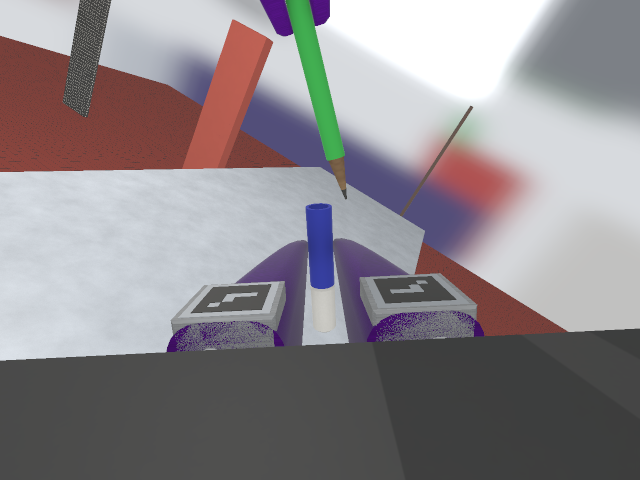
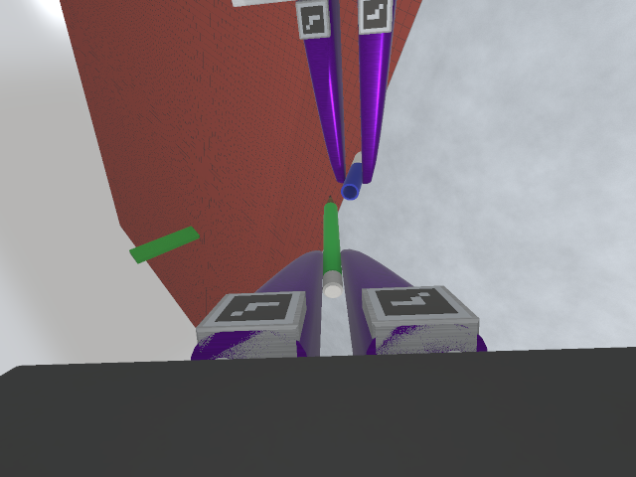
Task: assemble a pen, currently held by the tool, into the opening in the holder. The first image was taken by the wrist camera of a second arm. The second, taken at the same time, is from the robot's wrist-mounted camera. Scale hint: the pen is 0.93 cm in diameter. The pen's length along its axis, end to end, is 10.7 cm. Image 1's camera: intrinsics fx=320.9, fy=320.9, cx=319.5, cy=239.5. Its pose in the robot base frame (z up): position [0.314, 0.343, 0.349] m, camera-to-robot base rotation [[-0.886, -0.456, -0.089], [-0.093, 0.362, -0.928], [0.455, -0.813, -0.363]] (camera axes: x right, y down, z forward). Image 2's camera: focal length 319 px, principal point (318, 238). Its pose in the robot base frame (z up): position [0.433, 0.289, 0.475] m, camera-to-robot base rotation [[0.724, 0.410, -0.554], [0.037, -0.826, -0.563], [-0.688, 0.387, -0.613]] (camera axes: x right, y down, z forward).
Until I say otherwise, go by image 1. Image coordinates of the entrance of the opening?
(318, 206)
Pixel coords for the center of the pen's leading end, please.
(346, 199)
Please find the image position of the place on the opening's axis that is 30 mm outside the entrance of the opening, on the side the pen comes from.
(315, 144)
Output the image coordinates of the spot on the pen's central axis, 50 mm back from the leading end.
(320, 94)
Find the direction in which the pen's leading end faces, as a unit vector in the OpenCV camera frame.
[0.26, 0.89, 0.38]
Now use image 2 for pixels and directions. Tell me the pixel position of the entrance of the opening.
(349, 192)
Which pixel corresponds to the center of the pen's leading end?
(330, 195)
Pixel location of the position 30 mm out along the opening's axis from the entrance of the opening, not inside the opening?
(342, 211)
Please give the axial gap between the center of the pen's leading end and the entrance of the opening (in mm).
3 mm
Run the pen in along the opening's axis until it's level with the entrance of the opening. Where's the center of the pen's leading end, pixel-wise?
(330, 194)
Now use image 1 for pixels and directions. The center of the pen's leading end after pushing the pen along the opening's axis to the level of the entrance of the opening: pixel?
(346, 203)
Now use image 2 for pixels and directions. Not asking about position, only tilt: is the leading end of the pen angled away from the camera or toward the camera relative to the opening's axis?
away
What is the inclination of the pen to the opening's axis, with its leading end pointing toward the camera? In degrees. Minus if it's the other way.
-6.8
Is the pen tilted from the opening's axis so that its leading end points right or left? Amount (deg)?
left, 10.8 degrees
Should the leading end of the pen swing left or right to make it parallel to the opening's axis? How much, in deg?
right, 10.8 degrees
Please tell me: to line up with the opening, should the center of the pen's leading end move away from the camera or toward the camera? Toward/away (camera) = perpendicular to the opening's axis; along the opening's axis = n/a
toward
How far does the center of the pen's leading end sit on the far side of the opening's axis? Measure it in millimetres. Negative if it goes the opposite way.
8
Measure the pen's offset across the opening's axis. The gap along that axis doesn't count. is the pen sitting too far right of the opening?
no
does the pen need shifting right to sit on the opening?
yes
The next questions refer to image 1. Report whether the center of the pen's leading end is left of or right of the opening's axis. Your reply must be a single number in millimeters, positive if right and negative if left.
14
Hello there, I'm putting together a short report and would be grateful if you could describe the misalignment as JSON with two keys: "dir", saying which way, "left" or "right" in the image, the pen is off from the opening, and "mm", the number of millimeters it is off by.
{"dir": "right", "mm": 14}
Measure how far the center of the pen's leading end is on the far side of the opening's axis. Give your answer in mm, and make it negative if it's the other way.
3
